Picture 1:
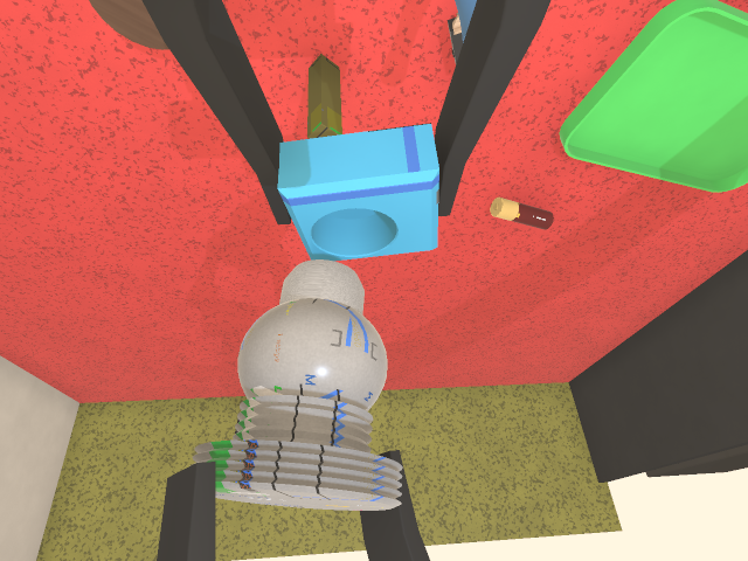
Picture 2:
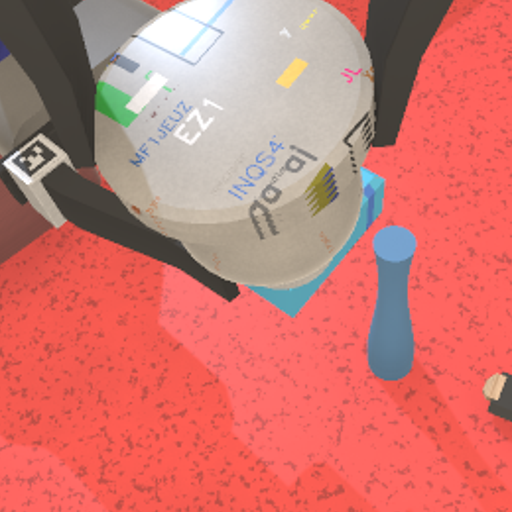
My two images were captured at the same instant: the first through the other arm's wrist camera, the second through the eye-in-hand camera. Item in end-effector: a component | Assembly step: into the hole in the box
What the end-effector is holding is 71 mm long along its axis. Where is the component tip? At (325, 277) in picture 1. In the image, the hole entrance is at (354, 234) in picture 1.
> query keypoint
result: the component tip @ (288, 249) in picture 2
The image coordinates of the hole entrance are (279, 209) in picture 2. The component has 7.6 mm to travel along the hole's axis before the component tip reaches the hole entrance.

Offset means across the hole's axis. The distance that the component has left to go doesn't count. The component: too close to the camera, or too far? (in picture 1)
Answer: Too far

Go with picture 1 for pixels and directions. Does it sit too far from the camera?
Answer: Yes.

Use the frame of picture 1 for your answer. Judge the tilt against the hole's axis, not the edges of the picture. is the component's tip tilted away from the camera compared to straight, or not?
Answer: yes

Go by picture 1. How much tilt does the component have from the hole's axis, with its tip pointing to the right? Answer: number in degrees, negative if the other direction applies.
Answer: +7

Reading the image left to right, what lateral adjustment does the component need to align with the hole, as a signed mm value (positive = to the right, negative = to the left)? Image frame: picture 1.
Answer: +10.3 mm
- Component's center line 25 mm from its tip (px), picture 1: (316, 343)
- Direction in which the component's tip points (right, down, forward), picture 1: [0.06, -0.85, 0.53]
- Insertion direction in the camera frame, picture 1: [-0.07, -0.87, 0.48]
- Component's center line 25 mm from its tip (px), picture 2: (270, 205)
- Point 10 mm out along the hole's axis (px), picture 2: (276, 190)
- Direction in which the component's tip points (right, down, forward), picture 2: [0.24, 0.45, 0.86]
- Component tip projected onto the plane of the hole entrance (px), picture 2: (289, 262)
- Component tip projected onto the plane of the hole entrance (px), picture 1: (325, 258)
